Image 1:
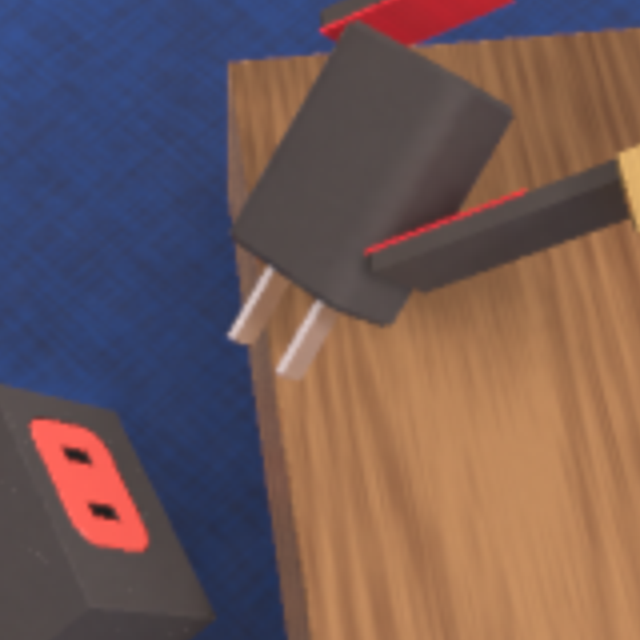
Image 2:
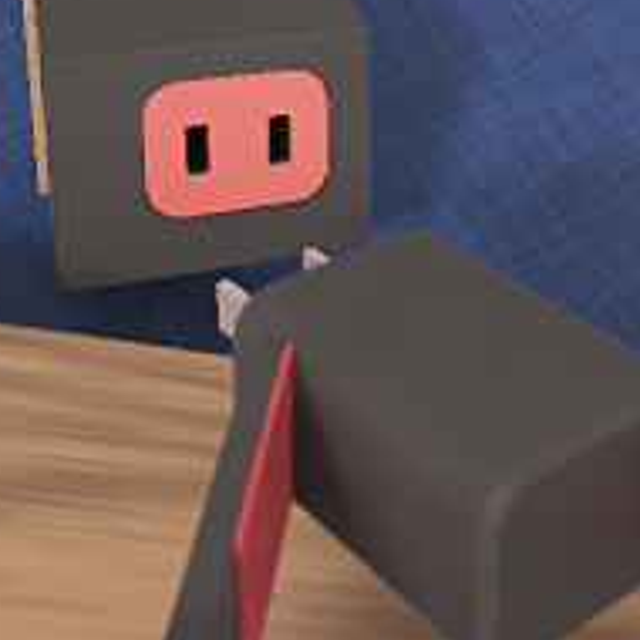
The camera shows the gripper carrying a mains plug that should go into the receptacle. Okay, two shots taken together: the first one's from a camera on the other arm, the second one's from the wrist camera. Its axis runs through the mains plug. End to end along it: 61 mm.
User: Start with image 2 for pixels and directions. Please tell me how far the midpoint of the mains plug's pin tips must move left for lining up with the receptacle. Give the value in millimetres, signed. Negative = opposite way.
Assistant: -3.4
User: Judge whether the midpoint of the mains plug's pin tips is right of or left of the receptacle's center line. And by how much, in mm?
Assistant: Left, 3.4 mm
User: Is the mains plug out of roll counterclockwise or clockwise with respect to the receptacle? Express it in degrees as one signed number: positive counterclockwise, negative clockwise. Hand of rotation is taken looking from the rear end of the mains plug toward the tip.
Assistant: 0
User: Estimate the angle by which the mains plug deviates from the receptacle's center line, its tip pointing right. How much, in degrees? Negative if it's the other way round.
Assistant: -21
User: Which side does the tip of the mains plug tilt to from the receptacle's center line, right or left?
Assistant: Left
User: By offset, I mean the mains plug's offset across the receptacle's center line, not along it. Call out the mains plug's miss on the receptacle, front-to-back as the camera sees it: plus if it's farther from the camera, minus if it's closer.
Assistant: -1.3 mm
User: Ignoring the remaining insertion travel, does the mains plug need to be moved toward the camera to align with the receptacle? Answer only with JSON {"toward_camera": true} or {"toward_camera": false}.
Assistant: {"toward_camera": false}
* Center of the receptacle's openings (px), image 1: [90, 483]
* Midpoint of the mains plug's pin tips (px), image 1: [263, 359]
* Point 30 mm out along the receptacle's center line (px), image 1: [203, 388]
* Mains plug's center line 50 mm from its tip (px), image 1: [402, 118]
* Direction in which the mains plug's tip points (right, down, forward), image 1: [-0.49, 0.87, 0.08]
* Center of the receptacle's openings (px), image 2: [238, 144]
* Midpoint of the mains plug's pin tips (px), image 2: [265, 285]
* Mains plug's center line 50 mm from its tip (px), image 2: [525, 474]
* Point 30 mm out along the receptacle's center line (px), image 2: [274, 235]
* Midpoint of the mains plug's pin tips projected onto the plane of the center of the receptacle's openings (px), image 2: [215, 146]
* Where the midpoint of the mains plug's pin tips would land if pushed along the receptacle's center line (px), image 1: [97, 498]
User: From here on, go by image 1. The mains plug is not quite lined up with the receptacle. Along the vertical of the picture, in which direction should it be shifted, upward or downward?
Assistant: Upward
